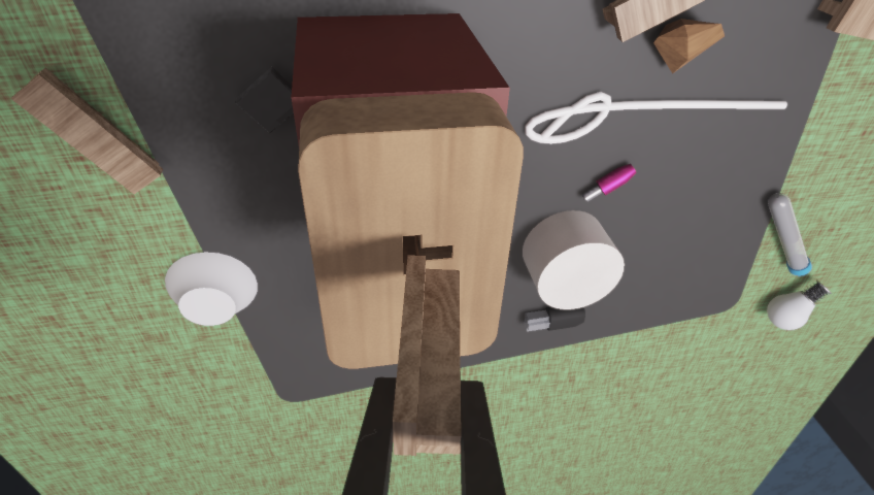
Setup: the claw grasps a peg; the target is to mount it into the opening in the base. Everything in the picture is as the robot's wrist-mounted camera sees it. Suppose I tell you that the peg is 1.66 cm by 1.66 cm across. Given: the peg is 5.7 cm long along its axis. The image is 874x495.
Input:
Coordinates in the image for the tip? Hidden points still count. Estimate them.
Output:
(433,274)
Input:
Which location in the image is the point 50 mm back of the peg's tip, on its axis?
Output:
(427,414)
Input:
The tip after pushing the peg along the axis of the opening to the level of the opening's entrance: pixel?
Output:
(427,252)
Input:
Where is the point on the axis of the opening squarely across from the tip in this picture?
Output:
(433,276)
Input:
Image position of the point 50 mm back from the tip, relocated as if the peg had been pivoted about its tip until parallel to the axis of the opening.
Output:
(466,406)
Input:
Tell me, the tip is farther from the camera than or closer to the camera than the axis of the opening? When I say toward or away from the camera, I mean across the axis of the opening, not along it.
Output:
Closer
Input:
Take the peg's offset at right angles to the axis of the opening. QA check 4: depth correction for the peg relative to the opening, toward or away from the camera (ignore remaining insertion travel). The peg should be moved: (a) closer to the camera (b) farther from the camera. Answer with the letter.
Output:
b
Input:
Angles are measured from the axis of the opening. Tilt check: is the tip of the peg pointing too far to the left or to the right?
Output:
right
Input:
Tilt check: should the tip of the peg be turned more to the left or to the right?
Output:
left
